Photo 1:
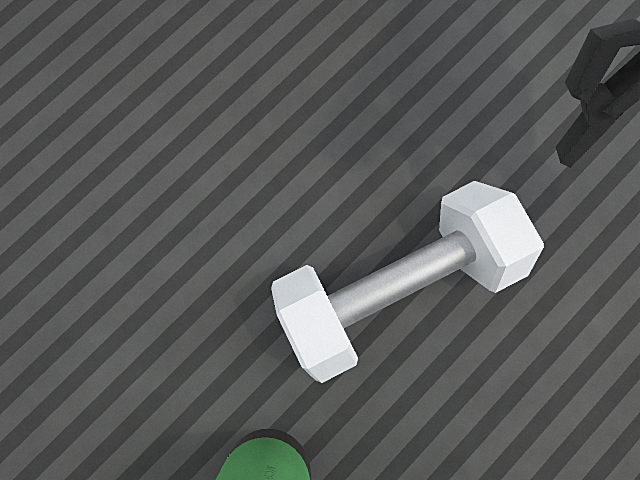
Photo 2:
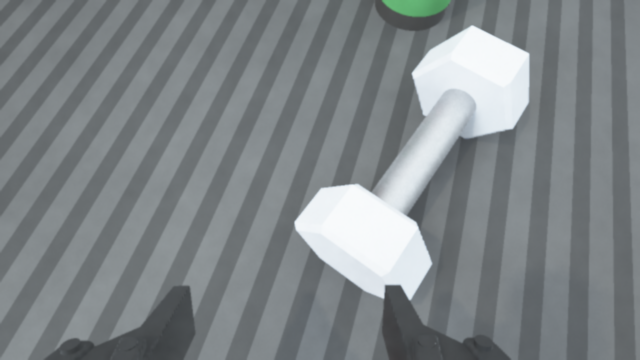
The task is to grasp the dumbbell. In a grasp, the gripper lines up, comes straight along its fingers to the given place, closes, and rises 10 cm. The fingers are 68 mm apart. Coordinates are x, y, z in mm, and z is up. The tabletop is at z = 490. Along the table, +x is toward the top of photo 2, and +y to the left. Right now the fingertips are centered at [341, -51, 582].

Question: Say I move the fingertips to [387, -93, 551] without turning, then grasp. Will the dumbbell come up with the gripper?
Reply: No
